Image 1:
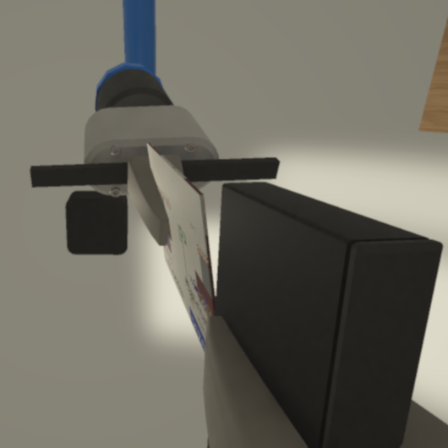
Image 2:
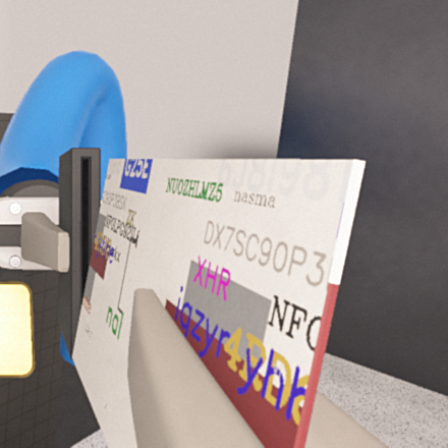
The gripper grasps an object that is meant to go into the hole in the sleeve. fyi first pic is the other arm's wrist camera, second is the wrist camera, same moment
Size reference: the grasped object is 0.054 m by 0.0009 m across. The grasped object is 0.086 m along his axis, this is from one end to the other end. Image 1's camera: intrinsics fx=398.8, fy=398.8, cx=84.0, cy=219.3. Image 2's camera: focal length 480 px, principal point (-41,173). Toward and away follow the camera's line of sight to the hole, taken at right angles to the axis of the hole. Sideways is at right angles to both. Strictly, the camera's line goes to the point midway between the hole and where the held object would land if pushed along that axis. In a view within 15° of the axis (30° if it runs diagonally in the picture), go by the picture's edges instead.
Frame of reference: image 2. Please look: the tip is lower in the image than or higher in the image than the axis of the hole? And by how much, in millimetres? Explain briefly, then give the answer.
Tip at (92,259), hole at (85,253)
Gap along the axis ≈ 11.4 mm
Pushed straight in, it lands at (85,253)
Its miss has a component of 0.1 px up in the image
Scale that way ≈ 3.47 px/mm
Offset = 0.1 / 3.47 = 0.0 mm
Answer: 0.0 mm
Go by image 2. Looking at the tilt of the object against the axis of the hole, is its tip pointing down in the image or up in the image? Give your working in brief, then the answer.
Tip at (92,259)
50 mm back along its center line: (156,323)
If it were straight, that would be at (143,303)
The difference has a component of 19.6 px down in the image
At about 6.21 px/mm, that's 19.6 / 6.21 = 3.2 mm
Its rear end leans asin(3.2 / 50) = 4° that way, so its tip points up in the image
Answer: up
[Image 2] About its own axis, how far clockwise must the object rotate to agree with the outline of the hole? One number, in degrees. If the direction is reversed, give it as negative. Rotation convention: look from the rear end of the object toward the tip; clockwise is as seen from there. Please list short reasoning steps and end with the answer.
Across its tip, its midline runs from (74,352) to (110,164)
Matched to the hole, that would run from (91,354) to (93,162)
So it's rolled about 10° clockwise
Answer: -10
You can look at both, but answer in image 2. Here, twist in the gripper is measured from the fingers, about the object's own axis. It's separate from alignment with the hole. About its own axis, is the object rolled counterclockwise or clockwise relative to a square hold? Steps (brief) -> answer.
Across its tip, its midline runs from (74,352) to (110,164)
Square in the fingers, that would run from (90,354) to (94,162)
So it's rolled about 9° clockwise
Answer: clockwise
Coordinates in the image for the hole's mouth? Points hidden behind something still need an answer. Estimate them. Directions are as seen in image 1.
(233,330)
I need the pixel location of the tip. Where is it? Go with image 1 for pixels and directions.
(214,305)
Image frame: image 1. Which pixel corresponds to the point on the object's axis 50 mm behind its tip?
(173,231)
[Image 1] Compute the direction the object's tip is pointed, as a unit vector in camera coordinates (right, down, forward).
[-0.02, 0.31, -0.95]
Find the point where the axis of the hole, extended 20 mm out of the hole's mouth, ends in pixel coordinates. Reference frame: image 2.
(98,264)
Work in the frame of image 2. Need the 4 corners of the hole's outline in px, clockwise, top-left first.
(82,160), (89,160), (89,347), (82,347)
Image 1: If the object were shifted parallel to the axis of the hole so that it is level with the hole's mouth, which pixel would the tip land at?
(233,330)
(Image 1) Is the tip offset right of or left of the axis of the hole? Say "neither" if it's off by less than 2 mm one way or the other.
neither
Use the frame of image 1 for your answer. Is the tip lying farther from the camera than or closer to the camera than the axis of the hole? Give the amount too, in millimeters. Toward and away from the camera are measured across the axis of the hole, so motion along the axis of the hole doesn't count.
0.0 mm
